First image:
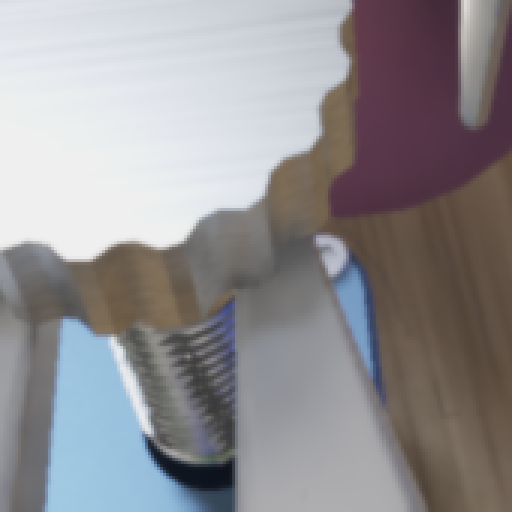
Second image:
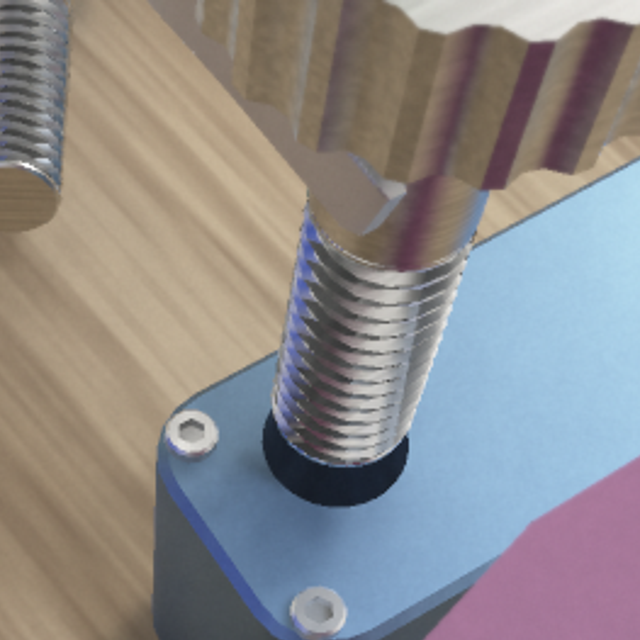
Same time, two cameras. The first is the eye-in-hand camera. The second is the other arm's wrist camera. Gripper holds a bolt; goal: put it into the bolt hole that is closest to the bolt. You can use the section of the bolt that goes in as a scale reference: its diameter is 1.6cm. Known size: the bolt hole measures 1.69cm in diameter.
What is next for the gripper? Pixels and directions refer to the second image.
It's lined up and straight, so push it straight in.
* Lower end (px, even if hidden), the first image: x=209, y=395
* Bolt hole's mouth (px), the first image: x=215, y=415
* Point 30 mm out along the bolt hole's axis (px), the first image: x=187, y=300
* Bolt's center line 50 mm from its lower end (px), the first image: x=150, y=174
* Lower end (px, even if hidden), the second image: x=341, y=408
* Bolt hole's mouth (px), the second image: x=335, y=442
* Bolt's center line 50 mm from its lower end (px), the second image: x=428, y=69
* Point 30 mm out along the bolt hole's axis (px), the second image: x=375, y=283
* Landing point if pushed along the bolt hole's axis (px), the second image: x=333, y=439
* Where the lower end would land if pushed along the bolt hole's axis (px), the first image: x=215, y=419
